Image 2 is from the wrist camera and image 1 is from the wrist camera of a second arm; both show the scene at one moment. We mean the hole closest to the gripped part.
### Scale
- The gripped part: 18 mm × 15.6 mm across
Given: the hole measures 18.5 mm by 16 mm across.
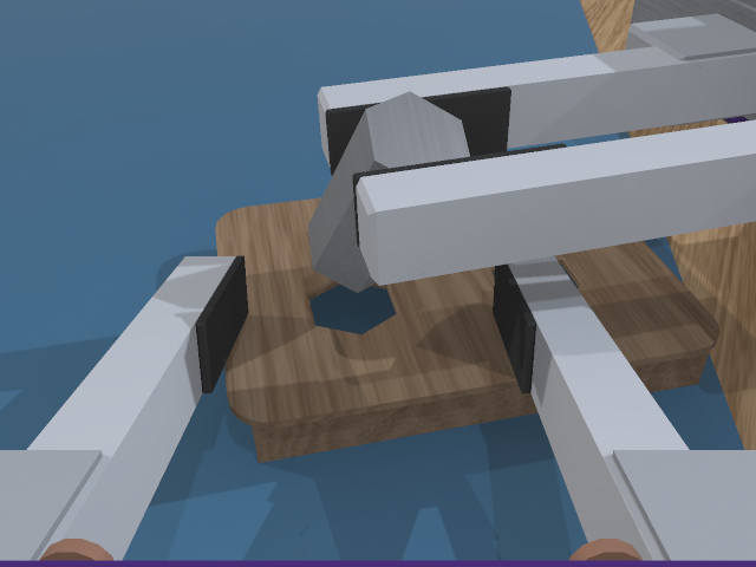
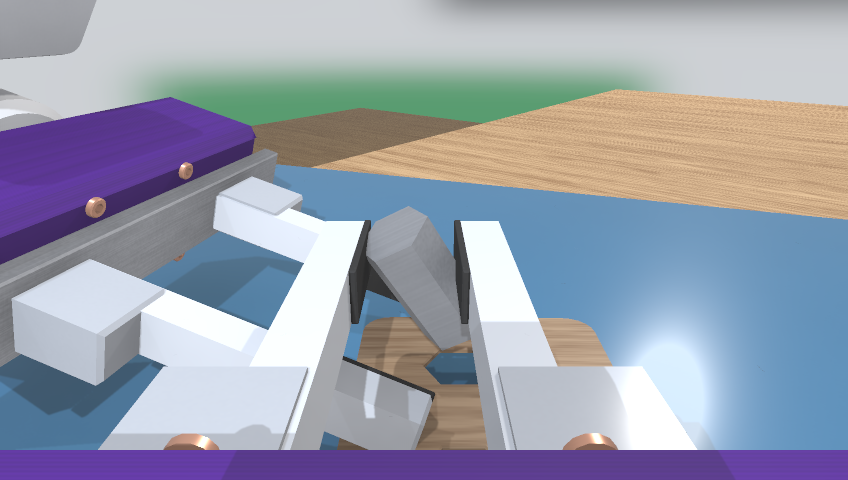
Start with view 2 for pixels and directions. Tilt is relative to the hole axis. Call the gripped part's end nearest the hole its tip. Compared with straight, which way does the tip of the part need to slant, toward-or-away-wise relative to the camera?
Toward the camera

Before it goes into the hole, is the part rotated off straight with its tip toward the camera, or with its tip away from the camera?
It's rotated with its tip away from the camera.

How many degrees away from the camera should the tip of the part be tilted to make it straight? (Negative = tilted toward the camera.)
-18°

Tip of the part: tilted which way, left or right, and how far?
26° to the right

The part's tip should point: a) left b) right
a

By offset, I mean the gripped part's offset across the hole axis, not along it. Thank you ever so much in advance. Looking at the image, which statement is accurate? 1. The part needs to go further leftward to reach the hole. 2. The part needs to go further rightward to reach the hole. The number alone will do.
2

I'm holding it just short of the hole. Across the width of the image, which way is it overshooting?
To the left.

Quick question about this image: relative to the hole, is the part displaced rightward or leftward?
It's displaced leftward.
